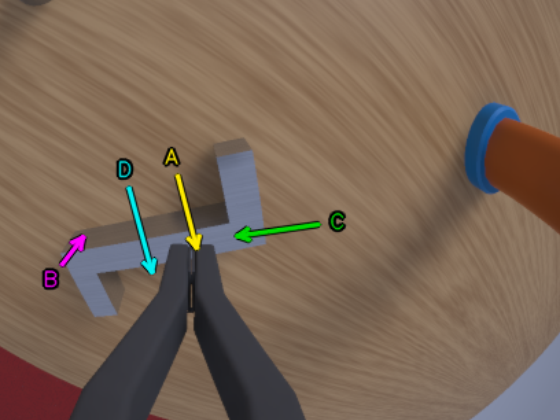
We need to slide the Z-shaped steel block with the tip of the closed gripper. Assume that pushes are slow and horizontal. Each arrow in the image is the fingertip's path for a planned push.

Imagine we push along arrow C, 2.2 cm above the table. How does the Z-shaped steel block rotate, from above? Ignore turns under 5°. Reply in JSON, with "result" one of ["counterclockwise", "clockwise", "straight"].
{"result": "straight"}
